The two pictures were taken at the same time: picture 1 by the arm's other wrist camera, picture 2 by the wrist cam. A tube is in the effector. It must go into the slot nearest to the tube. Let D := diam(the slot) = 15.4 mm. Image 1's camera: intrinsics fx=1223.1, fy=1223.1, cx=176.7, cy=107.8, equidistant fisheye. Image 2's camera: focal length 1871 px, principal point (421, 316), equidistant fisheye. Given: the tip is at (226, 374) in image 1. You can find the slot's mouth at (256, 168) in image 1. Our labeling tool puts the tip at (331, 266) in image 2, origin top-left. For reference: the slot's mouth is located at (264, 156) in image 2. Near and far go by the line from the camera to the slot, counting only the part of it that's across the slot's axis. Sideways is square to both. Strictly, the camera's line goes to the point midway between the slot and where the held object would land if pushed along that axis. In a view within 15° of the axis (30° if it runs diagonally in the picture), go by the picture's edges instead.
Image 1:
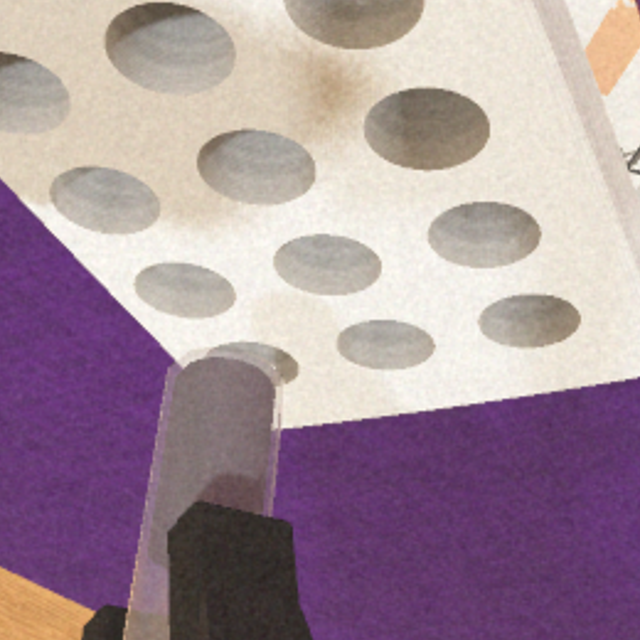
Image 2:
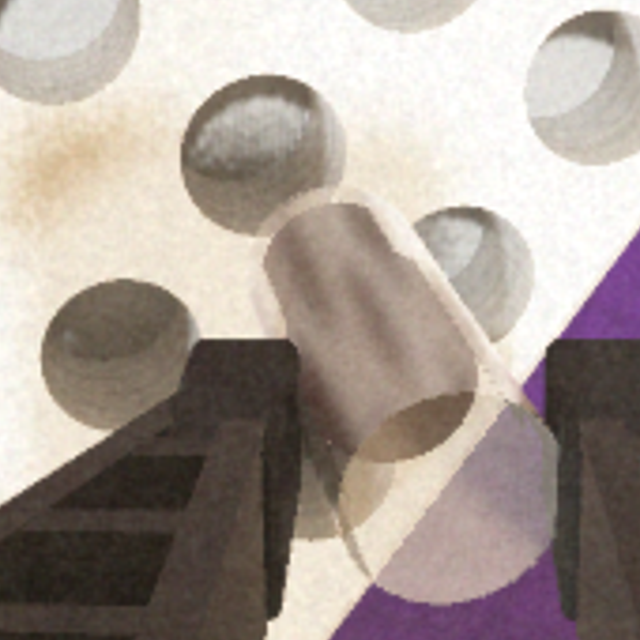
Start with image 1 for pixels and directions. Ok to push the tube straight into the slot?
Yes. It's lined up and straight, so guide it straight in.

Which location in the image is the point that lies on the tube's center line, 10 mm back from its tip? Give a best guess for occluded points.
(216, 453)

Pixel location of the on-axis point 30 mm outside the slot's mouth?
(227, 376)

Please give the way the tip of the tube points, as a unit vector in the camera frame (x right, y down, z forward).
[0.13, -0.73, 0.67]

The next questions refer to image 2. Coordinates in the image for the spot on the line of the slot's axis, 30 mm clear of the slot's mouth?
(330, 266)

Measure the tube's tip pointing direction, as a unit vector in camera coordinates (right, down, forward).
[-0.22, -0.36, 0.91]

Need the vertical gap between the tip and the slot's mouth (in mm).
29.8 mm

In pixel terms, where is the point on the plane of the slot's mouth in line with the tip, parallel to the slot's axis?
(265, 157)

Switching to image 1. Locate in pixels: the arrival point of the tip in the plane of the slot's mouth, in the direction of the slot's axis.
(255, 168)
